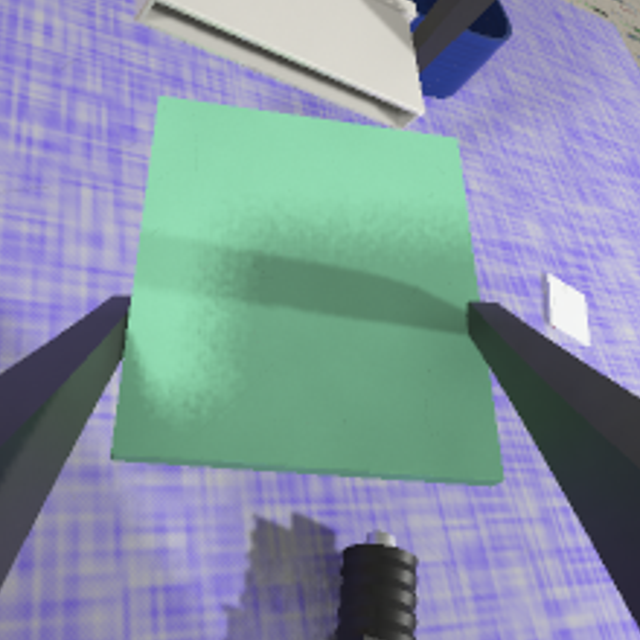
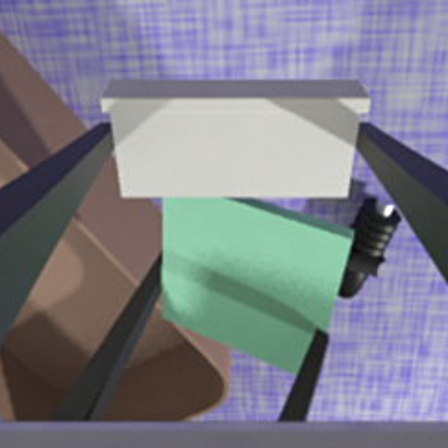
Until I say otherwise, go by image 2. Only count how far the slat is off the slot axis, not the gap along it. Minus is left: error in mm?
6.1 mm
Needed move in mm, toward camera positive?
3.9 mm
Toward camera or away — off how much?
3.9 mm away from the camera.
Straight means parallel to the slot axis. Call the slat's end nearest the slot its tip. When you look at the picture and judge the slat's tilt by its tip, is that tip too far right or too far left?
The tip is too far right.
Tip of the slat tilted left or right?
Right
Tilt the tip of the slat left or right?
Left
